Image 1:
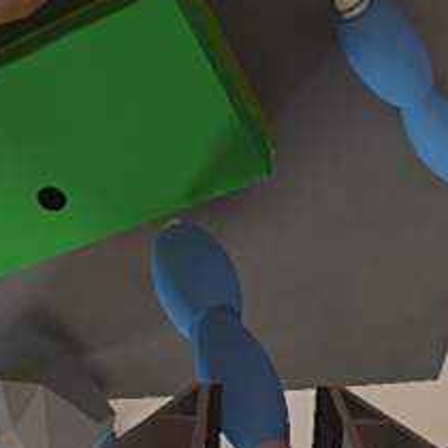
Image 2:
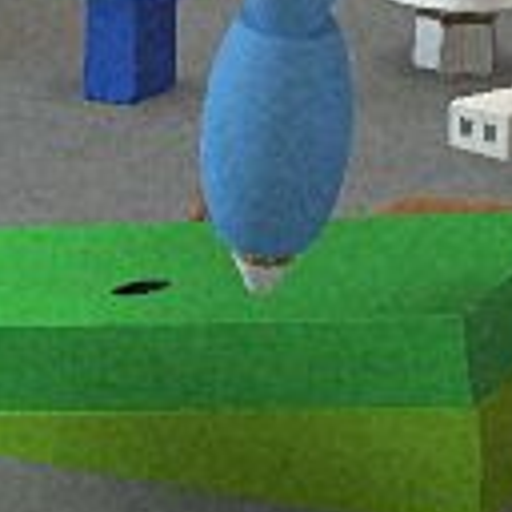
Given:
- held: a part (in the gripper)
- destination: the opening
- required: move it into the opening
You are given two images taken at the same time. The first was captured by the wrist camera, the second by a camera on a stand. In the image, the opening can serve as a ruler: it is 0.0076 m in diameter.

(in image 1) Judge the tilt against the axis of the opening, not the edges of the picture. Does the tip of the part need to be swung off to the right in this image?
Yes.

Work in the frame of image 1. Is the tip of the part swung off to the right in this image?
No.

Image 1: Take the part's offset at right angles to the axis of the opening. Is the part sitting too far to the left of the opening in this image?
No
